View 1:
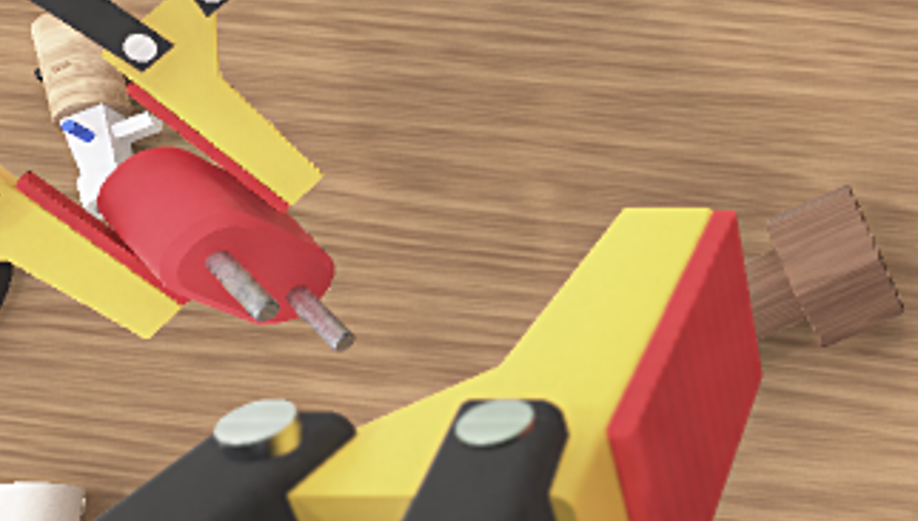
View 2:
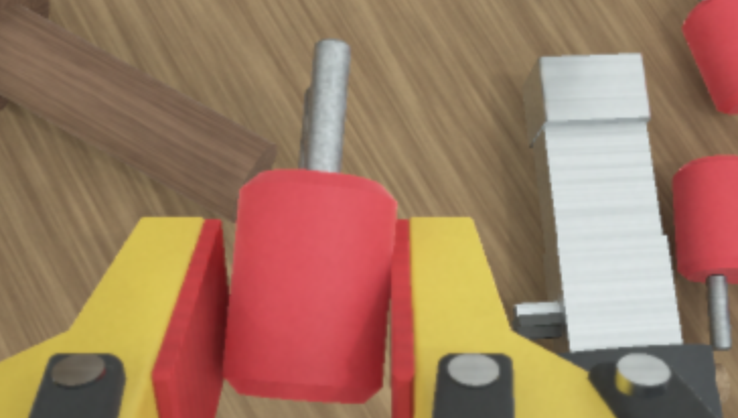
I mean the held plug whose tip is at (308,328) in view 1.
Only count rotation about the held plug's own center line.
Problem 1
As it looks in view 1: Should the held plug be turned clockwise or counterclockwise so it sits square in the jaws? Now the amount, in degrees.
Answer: clockwise, 8°
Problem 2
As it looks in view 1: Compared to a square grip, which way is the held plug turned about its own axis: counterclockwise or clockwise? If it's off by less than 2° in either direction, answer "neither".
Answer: counterclockwise
